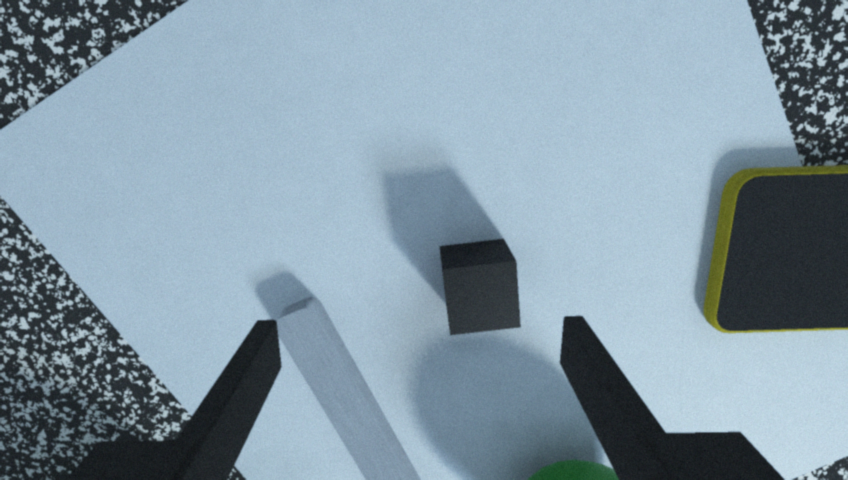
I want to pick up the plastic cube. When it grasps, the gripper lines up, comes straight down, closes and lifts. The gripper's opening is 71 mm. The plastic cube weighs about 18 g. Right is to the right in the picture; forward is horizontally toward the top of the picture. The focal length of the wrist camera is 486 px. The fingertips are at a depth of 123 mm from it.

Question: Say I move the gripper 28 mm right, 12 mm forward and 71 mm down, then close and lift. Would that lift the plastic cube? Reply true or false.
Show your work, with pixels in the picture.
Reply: Open fingertips: (401, 220) and (584, 218)
Their height above the table: 13 mm
Way in: clear.
Between the pads: nothing. They close 5 mm to the side of it.
Answer: false
